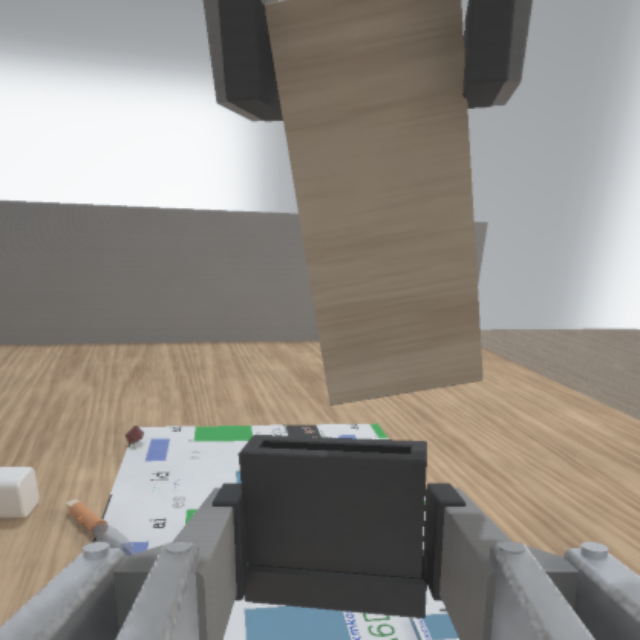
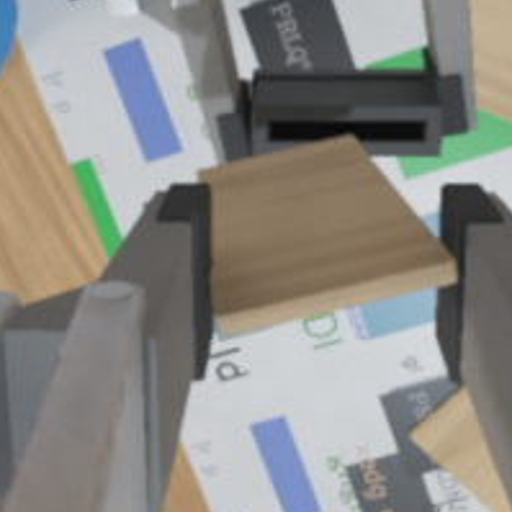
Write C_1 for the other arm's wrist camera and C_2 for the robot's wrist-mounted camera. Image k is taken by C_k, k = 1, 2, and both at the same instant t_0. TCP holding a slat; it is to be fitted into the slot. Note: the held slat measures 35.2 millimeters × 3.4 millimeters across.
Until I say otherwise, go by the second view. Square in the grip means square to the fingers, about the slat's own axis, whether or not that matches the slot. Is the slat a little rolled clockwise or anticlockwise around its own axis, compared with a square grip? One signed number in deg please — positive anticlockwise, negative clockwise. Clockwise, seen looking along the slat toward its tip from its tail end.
11
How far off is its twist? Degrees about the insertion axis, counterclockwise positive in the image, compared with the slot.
+11
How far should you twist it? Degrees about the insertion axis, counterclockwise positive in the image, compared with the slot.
-11
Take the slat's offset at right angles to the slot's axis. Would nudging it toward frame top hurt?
No
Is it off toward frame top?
No
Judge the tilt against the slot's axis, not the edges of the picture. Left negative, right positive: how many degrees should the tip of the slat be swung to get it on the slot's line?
8°
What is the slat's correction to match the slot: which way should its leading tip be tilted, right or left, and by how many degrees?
Right, 8 degrees
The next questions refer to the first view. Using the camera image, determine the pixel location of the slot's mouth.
(333, 446)
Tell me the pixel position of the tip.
(405, 391)
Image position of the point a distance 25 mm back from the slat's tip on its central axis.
(392, 280)
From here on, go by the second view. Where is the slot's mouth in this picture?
(347, 131)
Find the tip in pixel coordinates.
(275, 159)
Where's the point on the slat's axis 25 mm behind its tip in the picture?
(290, 192)
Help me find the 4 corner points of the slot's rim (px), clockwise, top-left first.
(268, 120), (426, 121), (426, 141), (268, 141)
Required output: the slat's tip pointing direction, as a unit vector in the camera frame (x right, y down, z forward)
[-0.11, -0.23, 0.97]
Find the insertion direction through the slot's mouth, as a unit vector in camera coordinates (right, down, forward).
[0.02, -0.23, 0.97]
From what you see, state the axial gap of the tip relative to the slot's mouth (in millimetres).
13.0
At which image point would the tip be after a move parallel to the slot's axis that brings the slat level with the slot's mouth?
(276, 144)
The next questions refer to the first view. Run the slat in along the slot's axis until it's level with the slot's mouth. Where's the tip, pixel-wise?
(403, 444)
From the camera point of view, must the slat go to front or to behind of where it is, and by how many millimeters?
To front, 1.6 mm
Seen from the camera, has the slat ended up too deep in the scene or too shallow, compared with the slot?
Too deep
